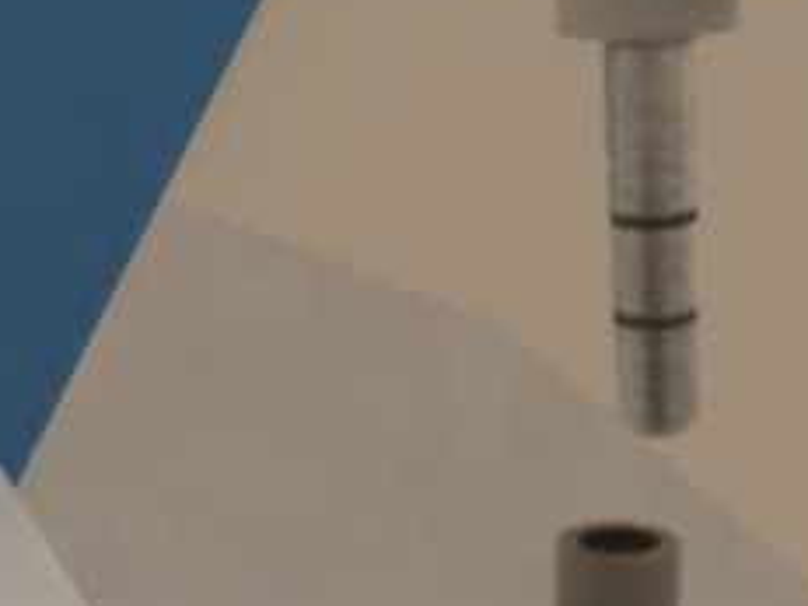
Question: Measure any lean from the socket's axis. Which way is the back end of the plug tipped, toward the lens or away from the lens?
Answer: Toward the lens
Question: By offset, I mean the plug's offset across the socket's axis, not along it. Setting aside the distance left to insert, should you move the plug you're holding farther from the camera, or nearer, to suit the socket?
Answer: Nearer
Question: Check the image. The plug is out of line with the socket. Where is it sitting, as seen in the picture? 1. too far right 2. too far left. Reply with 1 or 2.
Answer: 1
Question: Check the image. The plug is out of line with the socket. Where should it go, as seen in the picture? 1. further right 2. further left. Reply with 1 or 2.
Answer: 2
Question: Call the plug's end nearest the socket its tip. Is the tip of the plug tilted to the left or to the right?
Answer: The tip is tilted to the right.
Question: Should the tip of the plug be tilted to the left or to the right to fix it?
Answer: The tip should be tilted to the left.
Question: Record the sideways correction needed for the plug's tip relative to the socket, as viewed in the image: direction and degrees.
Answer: Left, 3.5°
